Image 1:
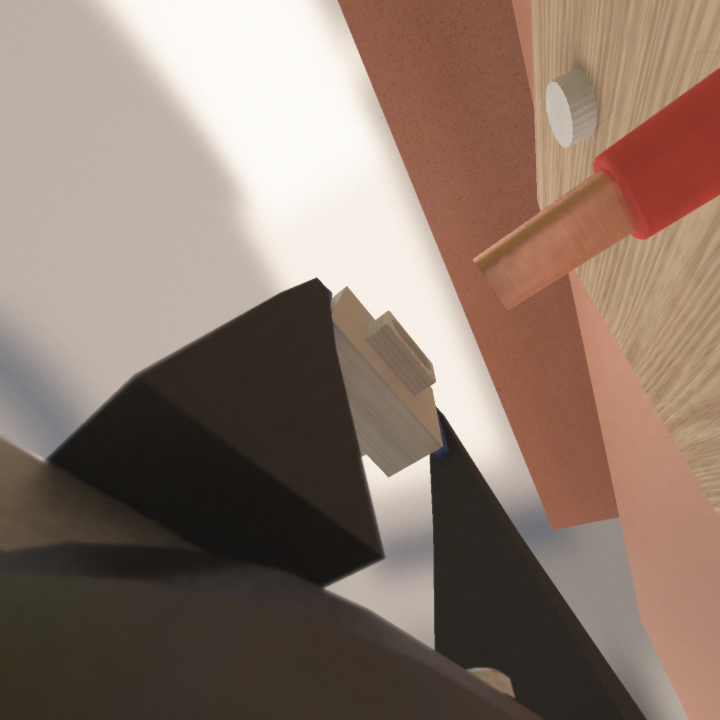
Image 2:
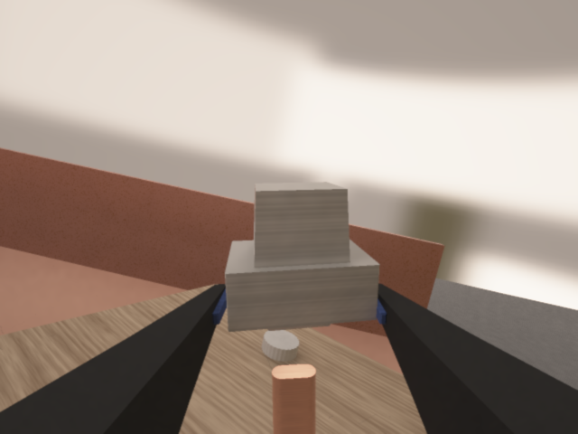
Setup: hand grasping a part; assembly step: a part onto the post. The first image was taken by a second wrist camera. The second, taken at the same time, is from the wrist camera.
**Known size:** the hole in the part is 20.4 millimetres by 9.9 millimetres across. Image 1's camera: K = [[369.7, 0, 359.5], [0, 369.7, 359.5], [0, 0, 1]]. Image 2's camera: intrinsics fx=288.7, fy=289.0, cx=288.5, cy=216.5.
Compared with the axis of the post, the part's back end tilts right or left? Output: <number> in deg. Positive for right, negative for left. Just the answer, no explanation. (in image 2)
0

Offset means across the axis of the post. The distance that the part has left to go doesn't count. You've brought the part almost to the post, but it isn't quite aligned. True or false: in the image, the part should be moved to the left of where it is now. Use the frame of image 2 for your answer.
True

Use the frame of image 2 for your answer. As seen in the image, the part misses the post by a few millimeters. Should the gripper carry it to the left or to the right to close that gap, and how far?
To the left, 1 mm

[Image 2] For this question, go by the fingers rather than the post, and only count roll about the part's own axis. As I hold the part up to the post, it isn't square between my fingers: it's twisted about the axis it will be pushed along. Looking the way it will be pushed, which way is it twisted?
Counterclockwise

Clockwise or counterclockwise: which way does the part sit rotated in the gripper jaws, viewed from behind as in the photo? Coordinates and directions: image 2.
Counterclockwise

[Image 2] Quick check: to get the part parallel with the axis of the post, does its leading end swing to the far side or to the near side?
near side

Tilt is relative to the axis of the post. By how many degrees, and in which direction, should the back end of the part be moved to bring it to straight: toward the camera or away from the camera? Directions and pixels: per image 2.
4°, away from the camera

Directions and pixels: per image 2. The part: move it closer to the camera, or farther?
Farther

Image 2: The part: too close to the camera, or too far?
Too close
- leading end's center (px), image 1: x=412, y=345
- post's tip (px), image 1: x=490, y=285
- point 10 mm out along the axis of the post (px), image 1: x=461, y=304
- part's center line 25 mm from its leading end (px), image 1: x=351, y=387
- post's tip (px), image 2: x=293, y=371
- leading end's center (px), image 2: x=296, y=319
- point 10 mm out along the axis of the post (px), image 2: x=293, y=350
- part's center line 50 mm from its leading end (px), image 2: x=296, y=194
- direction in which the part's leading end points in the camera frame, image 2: [0.01, 0.98, 0.21]
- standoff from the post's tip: 28 mm
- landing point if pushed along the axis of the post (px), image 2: x=297, y=383
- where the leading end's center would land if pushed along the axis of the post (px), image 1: x=494, y=292
